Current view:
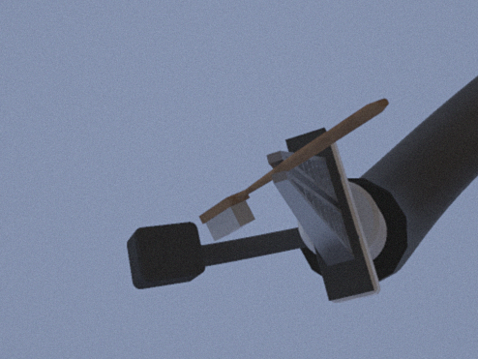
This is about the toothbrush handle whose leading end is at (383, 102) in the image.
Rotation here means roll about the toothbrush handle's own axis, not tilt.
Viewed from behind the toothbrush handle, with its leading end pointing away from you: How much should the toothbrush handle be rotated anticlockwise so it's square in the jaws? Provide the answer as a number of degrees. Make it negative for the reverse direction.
+16

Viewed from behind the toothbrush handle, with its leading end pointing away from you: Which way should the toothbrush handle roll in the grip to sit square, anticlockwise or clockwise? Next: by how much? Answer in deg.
16° anticlockwise

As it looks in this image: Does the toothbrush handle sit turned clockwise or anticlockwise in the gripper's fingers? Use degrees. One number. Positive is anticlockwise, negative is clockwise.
+16

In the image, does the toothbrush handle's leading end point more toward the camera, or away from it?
Toward
